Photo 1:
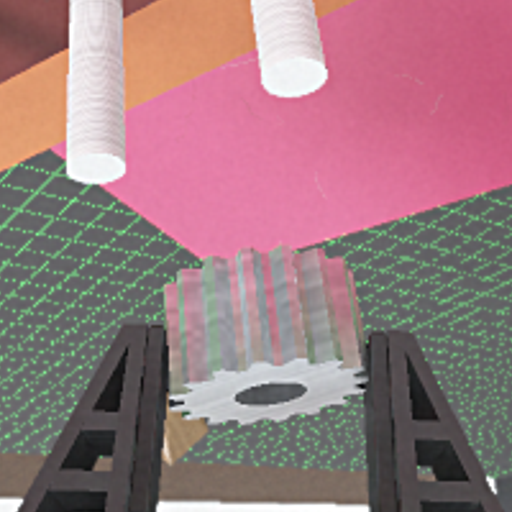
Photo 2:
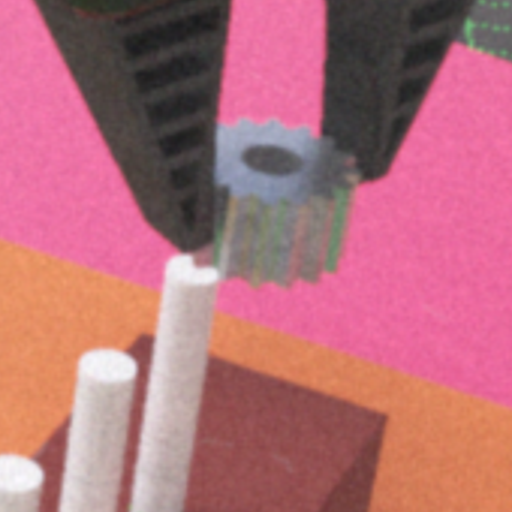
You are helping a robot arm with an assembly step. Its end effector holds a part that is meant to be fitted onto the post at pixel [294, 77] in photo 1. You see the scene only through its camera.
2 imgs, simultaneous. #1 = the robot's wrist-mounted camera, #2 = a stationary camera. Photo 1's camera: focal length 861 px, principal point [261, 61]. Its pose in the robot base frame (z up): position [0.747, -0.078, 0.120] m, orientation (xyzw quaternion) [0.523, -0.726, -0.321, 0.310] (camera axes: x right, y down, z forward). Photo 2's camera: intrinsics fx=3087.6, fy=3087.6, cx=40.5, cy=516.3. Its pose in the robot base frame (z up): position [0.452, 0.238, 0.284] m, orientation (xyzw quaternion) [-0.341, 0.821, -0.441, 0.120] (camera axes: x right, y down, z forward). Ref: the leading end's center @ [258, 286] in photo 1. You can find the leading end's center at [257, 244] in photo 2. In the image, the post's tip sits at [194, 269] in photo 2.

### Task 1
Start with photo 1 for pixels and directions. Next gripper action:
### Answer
Move the part 0.008 m to the right and 0.019 m nearer to the camera. Then push it straight on.
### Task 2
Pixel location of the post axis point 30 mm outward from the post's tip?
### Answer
[338, 333]
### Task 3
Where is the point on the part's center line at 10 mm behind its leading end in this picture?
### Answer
[267, 369]
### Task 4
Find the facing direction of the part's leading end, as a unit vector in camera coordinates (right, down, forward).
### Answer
[-0.11, -0.79, 0.60]
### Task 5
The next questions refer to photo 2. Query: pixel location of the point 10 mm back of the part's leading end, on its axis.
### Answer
[268, 178]
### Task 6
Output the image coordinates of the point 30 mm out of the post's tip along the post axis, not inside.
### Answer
[223, 78]
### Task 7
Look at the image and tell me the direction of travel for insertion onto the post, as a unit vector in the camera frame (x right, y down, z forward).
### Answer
[-0.10, 0.81, 0.58]
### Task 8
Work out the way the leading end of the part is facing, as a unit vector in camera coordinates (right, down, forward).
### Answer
[-0.10, 0.81, 0.58]
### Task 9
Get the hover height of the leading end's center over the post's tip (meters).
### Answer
0.016
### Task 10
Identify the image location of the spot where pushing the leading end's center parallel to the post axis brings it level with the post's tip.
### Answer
[240, 349]
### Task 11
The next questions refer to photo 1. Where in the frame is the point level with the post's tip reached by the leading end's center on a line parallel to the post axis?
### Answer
[244, 169]
